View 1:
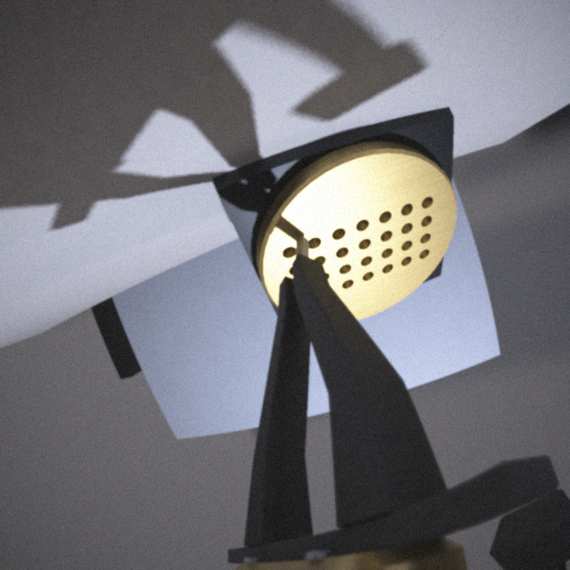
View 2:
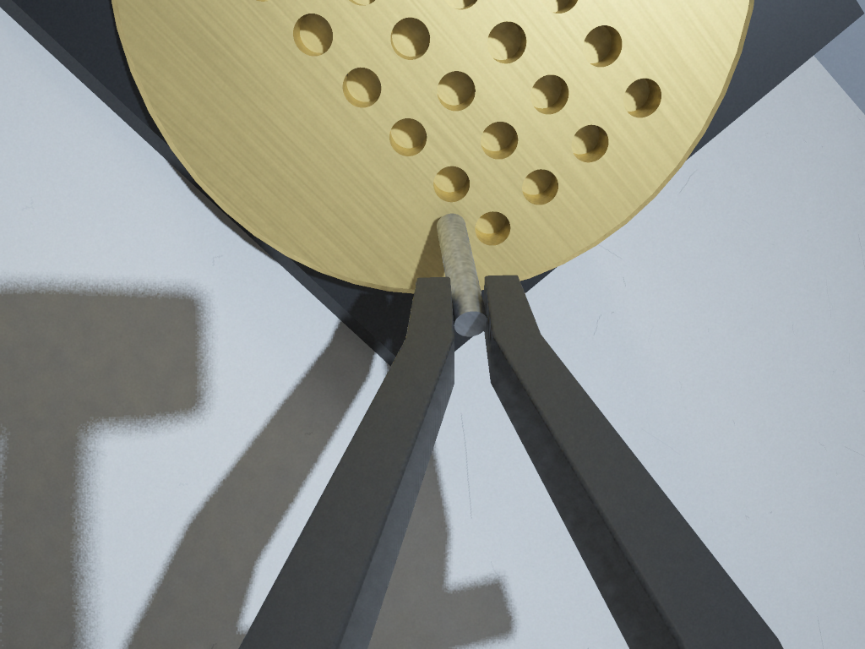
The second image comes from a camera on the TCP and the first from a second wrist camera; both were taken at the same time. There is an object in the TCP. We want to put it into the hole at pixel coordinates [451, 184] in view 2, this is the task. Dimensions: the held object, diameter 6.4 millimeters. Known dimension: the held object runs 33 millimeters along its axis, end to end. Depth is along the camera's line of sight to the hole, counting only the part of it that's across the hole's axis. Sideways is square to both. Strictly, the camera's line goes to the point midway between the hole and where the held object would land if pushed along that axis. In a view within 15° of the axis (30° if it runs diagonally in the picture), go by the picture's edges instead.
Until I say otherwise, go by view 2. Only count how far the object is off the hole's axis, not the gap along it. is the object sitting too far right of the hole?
no
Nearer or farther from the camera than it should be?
farther
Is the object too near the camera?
No
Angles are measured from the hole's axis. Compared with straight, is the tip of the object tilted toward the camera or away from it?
The tip is tilted 18° toward the camera.
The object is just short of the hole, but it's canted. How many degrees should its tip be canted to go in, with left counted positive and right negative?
-2°
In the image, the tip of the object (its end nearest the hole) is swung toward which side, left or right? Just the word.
left
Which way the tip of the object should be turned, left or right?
It should be turned to the right.
